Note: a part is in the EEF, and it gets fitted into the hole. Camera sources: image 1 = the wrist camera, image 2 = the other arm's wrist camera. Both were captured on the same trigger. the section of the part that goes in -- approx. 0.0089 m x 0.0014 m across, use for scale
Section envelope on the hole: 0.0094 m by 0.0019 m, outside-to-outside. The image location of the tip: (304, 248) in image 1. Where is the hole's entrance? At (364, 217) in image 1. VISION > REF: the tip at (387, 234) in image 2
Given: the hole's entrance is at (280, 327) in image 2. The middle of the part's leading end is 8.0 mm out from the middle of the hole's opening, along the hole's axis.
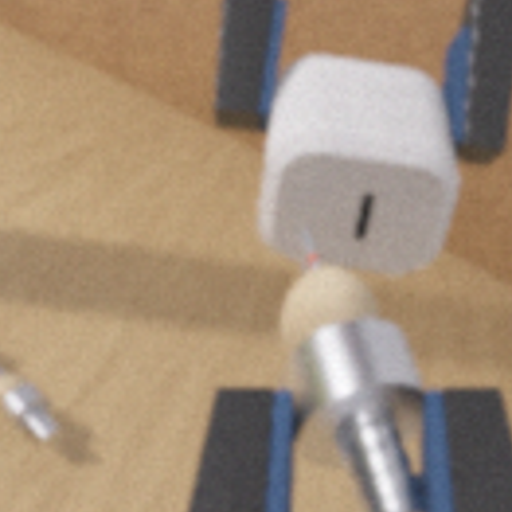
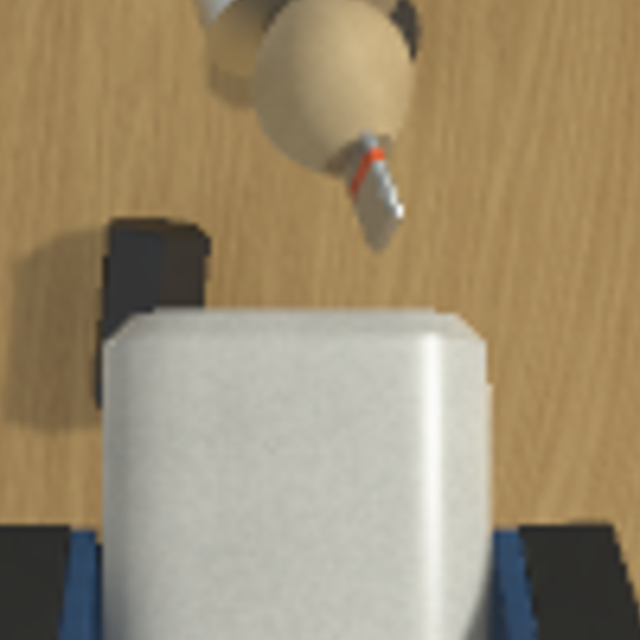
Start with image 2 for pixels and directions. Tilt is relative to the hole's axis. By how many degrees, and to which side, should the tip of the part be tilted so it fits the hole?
18° to the left
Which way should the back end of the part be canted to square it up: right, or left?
It should be canted right.
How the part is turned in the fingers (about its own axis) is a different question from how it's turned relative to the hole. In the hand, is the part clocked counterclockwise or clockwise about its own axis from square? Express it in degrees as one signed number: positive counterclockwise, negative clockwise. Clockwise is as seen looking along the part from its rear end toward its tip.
-2
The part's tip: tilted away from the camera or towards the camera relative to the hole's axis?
Towards
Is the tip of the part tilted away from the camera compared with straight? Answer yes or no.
no
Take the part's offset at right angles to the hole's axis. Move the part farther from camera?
No
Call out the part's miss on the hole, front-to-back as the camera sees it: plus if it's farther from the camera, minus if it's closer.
+2 mm
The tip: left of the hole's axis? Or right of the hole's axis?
Right
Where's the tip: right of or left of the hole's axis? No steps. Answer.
Right
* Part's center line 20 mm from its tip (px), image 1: (341, 358)
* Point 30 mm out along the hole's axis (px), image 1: (368, 354)
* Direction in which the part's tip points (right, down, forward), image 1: [-0.26, -0.79, 0.56]
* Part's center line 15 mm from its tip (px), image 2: (329, 78)
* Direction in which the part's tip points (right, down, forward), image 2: [0.31, 0.93, -0.22]
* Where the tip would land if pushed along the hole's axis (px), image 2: (388, 330)
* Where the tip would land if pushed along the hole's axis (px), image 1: (306, 216)
